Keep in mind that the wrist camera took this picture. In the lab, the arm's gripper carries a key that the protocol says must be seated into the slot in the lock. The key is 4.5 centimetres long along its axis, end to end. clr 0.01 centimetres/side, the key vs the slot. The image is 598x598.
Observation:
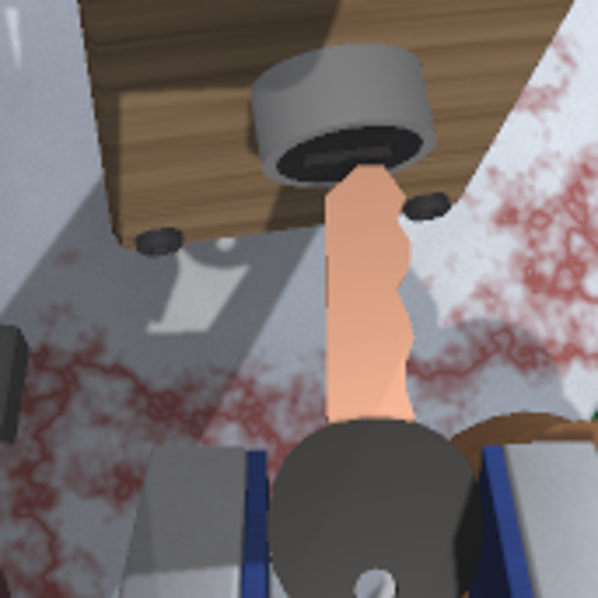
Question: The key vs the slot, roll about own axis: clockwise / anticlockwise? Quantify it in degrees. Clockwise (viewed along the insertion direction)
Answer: 5 deg anticlockwise
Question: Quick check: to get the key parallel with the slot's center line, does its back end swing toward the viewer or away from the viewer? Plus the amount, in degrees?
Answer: 4 deg toward
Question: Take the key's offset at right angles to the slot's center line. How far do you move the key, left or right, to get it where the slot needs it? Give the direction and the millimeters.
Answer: 1.7 mm left
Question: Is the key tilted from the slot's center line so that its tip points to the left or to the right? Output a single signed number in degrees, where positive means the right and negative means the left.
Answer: 9
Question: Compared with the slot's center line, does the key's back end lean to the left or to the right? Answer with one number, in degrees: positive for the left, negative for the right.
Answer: 9
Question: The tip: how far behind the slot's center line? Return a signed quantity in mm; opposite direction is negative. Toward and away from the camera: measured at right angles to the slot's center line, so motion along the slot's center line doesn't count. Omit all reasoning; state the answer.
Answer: -1.6
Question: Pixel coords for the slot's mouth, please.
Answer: (349, 155)
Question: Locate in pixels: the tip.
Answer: (369, 170)
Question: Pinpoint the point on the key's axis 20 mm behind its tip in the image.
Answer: (373, 373)
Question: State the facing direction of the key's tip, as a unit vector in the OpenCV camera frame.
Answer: [-0.01, -0.99, 0.13]
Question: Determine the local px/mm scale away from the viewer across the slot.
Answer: 3.4
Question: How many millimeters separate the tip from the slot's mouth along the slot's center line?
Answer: 2.5 mm
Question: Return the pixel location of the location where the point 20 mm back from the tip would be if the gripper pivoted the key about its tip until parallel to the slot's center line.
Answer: (406, 367)
